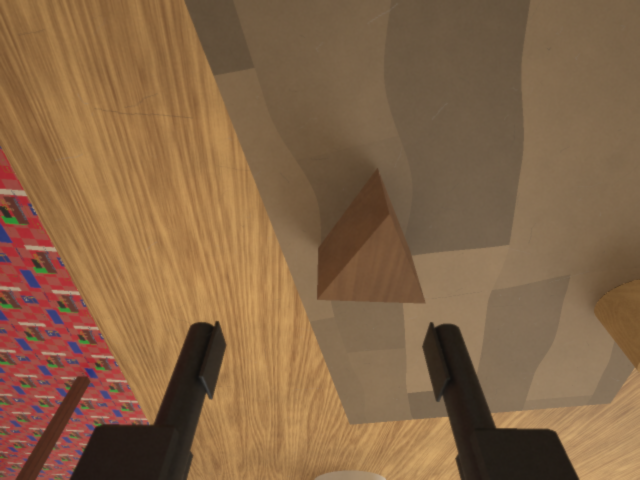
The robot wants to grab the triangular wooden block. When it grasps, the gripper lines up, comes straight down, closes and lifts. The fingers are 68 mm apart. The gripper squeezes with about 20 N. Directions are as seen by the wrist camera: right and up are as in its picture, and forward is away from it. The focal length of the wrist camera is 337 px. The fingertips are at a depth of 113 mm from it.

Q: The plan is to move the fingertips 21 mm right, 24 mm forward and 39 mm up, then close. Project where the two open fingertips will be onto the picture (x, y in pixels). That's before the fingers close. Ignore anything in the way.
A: (290, 220) and (458, 220)

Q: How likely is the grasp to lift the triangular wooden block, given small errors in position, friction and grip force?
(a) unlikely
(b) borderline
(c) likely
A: b

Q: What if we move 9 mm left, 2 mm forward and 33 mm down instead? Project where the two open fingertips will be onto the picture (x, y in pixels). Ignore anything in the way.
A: (200, 426) and (398, 428)

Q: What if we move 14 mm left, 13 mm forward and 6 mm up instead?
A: (196, 306) and (378, 307)
